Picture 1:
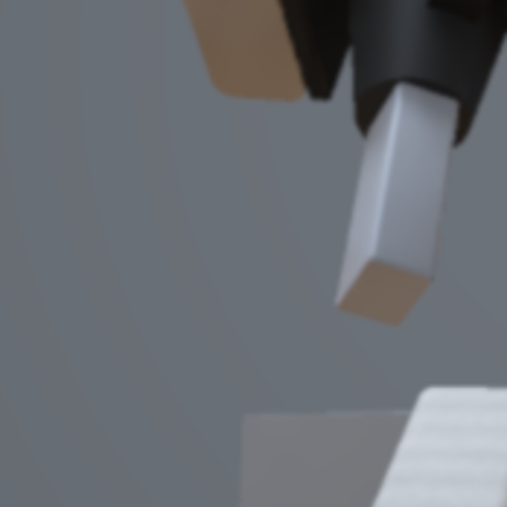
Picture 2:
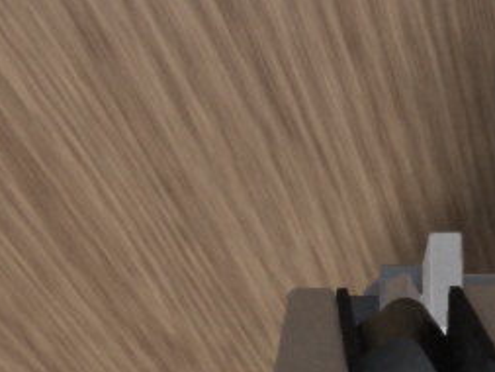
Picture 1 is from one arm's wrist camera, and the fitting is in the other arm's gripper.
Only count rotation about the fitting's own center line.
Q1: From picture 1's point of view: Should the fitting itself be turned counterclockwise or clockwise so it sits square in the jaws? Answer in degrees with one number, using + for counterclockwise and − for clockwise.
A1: 30.5
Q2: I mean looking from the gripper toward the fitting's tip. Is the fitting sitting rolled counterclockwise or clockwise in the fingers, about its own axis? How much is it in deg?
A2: counterclockwise, 30.5 deg
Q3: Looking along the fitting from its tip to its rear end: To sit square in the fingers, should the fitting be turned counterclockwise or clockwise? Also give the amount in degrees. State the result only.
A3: counterclockwise, 30.5 deg
